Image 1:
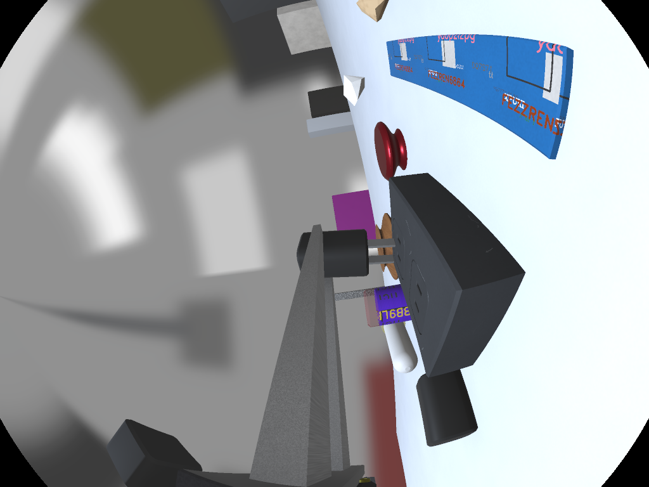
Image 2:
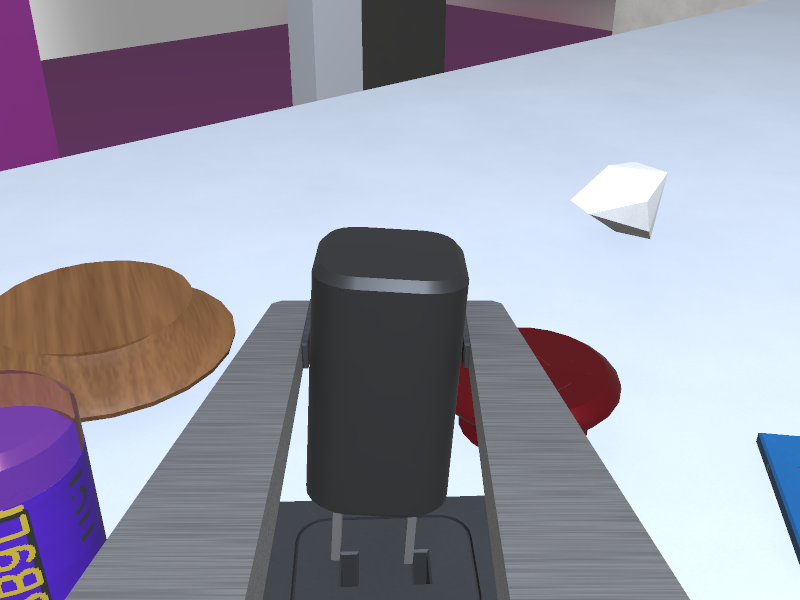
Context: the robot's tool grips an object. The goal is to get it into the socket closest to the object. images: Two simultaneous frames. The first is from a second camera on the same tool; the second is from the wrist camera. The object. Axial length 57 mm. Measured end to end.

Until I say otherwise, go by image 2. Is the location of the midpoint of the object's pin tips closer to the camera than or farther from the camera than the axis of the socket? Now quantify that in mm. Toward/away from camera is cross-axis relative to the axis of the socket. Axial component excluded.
farther, 1.6 mm

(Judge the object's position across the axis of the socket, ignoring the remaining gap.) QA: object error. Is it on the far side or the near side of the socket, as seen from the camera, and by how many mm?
Far side, 1.6 mm

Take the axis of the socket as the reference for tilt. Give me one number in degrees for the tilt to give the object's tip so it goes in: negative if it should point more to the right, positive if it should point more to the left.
-4°

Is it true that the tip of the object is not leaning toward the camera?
No

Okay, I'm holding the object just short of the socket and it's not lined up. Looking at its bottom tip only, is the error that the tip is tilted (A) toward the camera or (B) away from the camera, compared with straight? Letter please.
A

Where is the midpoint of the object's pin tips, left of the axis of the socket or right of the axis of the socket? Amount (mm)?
left, 2.2 mm
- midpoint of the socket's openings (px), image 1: (398, 249)
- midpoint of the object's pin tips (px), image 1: (394, 250)
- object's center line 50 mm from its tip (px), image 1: (312, 254)
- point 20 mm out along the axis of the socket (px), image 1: (365, 254)
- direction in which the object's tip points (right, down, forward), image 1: [0.99, -0.05, -0.15]
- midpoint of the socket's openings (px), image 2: (384, 567)
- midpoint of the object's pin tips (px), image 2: (372, 551)
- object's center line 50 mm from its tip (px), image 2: (389, 291)
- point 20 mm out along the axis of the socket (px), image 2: (383, 478)
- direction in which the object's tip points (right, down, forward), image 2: [-0.06, 0.92, 0.39]
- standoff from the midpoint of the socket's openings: 2.2 mm
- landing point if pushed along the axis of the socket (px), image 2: (372, 561)
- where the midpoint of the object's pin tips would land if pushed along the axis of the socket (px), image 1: (398, 250)
